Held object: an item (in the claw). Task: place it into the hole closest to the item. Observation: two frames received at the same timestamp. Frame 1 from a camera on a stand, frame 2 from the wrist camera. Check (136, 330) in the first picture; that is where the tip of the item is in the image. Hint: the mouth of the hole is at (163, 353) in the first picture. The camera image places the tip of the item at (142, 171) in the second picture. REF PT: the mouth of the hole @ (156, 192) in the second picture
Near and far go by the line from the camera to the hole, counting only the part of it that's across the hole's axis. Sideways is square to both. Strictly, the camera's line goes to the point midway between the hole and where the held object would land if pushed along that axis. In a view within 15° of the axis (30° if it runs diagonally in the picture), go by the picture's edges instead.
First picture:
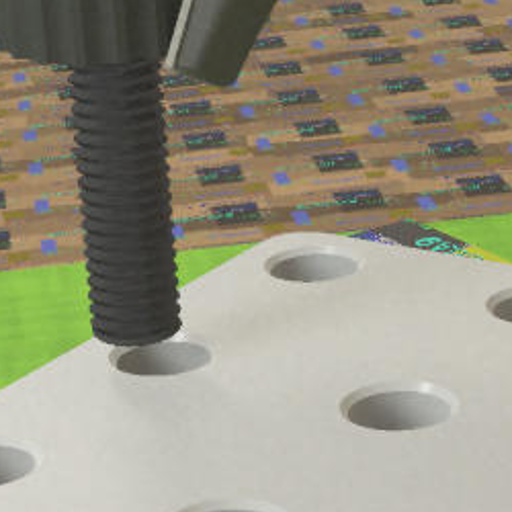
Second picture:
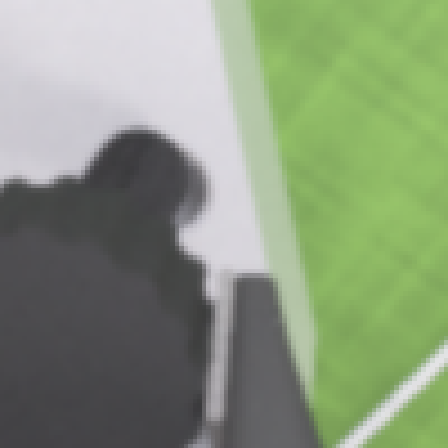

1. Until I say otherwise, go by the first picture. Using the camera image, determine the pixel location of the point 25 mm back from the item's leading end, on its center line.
(125, 193)
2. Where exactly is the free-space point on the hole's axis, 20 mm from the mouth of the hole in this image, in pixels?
(153, 247)
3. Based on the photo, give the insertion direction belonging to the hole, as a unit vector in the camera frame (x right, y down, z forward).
[0.09, 0.93, 0.35]
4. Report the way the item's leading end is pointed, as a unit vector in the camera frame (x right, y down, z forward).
[0.08, 0.93, 0.35]
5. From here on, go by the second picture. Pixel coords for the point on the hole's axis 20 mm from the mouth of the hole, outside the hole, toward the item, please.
(134, 238)
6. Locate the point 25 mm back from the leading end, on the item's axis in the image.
(110, 231)
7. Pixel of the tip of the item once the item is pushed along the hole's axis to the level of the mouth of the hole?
(149, 157)
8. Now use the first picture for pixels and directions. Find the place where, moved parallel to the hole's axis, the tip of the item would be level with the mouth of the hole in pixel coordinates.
(140, 366)
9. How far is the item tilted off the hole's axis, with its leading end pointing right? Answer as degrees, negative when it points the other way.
0
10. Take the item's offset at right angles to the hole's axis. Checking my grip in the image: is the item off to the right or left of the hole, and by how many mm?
Left, 4.2 mm
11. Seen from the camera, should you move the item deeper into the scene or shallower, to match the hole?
Deeper
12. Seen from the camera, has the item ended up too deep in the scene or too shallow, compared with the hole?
Too shallow
